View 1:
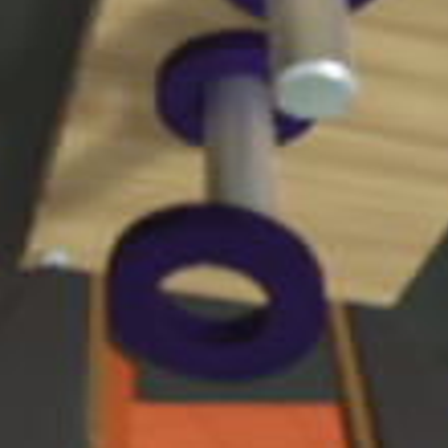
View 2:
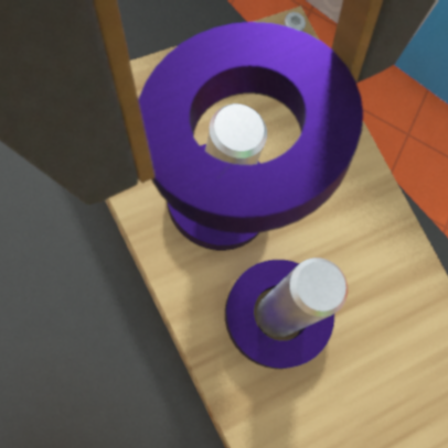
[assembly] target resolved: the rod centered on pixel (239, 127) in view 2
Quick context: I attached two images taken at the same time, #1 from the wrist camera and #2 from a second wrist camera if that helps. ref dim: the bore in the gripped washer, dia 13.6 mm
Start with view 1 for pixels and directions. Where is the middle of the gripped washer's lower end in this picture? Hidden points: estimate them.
(214, 280)

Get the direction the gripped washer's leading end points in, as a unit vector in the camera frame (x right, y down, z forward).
[0.14, -0.52, 0.84]

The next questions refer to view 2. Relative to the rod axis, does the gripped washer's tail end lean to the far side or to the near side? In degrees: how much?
Far side, 1.7°

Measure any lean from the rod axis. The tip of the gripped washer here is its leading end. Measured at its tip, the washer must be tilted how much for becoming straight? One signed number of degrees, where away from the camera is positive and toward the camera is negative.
+1.7°

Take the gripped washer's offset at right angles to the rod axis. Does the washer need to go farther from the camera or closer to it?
Farther from the camera, by 16 mm.

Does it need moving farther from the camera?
Yes.

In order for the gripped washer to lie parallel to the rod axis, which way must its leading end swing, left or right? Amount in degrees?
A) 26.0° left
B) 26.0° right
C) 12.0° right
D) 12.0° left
D

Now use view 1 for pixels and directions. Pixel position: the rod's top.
(314, 96)

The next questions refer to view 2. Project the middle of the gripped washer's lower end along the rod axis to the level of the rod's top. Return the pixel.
(224, 210)

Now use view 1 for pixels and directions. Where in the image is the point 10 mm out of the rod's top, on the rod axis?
(320, 161)

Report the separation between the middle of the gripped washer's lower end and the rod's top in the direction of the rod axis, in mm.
20 mm

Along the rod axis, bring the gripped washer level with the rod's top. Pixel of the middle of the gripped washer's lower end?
(212, 145)

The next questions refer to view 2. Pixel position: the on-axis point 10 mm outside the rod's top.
(250, 86)

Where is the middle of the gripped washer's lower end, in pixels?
(246, 139)

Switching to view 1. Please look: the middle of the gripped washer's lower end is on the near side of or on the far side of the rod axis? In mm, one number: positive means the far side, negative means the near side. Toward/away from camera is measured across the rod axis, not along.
9

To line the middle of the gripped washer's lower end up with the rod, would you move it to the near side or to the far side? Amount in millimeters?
Near side, 9 mm

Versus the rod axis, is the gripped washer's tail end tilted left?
Yes

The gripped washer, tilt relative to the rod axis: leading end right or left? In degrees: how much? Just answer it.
Right, 4.4°
